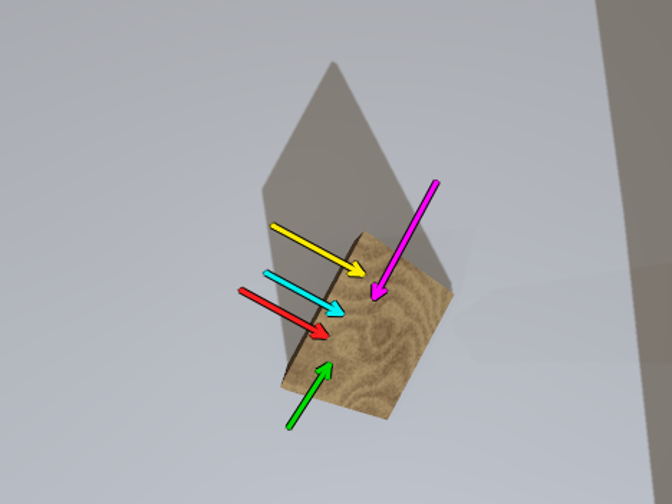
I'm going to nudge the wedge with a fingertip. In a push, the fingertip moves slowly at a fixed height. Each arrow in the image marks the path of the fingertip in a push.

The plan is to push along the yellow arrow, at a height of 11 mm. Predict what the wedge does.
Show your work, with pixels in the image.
The push goes from [272, 225] to [362, 273].
In the image, it goes mostly right.
The center of mass is at [358, 324].
The push's line passes above the center of mass.
Pushing right, above the center of mass, turns it clockwise.
Answer: It slides, and turns clockwise by about 30° (seen from above).
